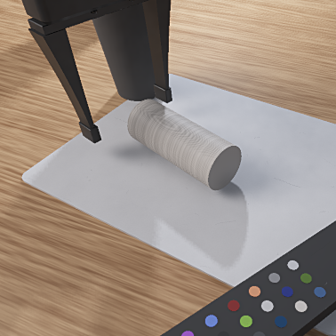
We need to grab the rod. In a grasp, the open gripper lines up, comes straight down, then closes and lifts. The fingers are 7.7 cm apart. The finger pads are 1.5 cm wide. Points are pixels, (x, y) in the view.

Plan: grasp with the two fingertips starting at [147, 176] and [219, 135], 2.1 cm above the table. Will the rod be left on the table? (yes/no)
no
